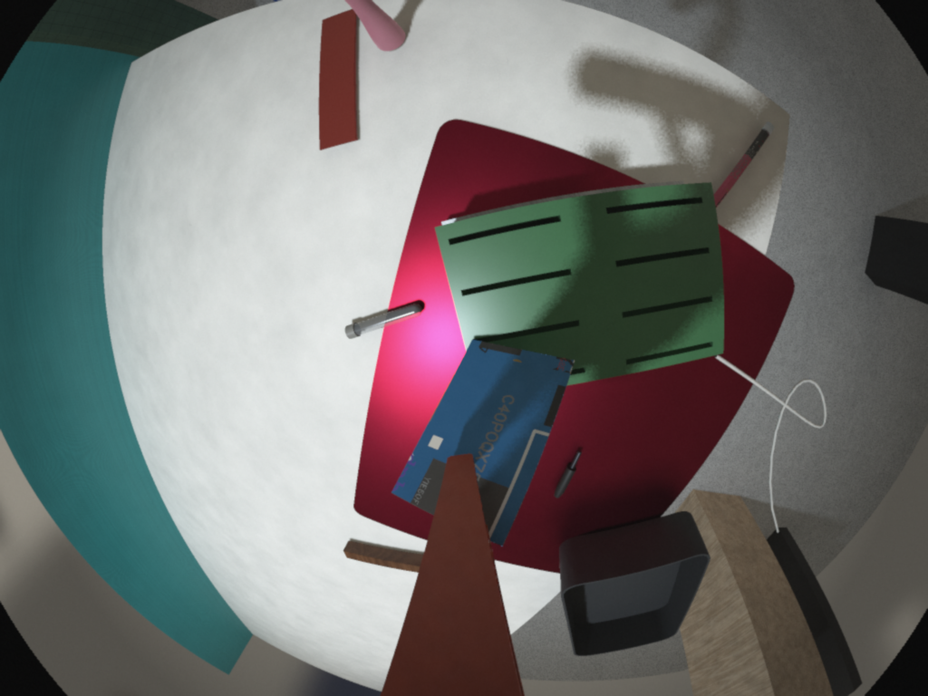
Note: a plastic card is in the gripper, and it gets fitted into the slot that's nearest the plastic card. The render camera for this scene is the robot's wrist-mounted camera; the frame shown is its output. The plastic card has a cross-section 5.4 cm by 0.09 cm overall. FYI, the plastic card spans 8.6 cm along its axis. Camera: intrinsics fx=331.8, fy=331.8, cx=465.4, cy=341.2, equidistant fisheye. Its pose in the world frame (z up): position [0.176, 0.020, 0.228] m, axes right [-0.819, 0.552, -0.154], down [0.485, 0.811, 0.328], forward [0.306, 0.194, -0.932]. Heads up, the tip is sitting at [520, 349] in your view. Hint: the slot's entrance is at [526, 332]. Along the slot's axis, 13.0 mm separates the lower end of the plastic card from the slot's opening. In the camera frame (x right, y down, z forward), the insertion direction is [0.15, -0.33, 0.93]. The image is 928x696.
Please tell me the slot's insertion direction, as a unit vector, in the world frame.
[0.00, 0.00, -1.00]
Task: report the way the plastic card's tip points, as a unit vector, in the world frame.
[-0.59, -0.32, -0.75]
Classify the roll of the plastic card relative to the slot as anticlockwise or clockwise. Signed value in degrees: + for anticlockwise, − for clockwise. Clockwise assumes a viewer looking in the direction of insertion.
-7
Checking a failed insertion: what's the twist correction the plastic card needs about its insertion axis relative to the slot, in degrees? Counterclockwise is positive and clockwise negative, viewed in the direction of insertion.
7°
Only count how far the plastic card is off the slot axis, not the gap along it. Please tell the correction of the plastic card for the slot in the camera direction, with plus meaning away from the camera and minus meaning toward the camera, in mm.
-4.5 mm
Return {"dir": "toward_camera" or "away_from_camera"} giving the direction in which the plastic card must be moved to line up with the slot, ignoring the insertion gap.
{"dir": "toward_camera"}
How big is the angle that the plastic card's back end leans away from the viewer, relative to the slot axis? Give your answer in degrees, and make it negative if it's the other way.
37
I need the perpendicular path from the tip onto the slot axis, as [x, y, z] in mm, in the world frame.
[-4.7, -2.5, 0.0]
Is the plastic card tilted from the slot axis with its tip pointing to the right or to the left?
right
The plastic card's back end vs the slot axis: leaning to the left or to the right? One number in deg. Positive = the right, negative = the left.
-21
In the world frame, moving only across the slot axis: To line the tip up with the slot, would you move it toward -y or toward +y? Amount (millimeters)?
-y, 2.5 mm
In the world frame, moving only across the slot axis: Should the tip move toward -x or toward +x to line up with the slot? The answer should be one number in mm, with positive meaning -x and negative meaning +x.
4.7
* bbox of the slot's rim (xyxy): [472, 319, 579, 344]
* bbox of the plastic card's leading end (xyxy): [474, 339, 571, 360]
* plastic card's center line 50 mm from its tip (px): [479, 443]
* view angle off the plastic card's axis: 60°
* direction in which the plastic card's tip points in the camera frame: [0.42, -0.79, 0.45]
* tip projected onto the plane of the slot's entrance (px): [520, 340]
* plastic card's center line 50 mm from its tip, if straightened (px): [520, 400]
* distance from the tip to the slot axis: 5.3 mm
